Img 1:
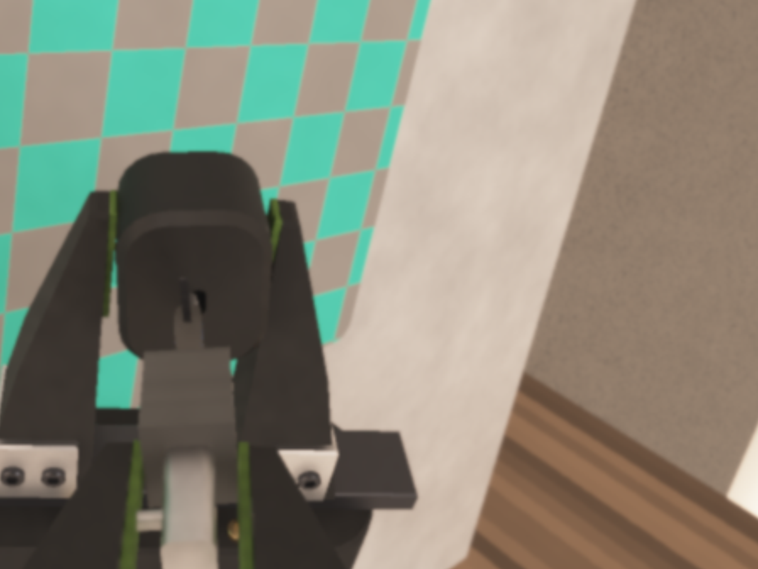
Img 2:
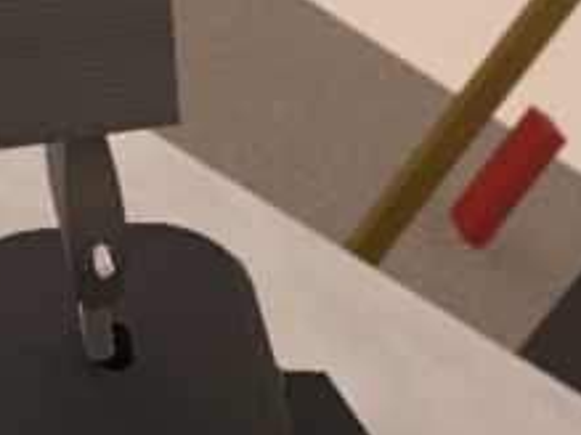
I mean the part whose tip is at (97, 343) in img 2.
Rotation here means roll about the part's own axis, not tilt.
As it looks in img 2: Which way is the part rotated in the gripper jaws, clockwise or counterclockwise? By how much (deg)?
counterclockwise, 4.9 degrees
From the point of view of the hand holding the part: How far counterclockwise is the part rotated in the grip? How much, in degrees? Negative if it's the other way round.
4.9
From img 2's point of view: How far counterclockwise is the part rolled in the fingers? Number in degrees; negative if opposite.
4.9
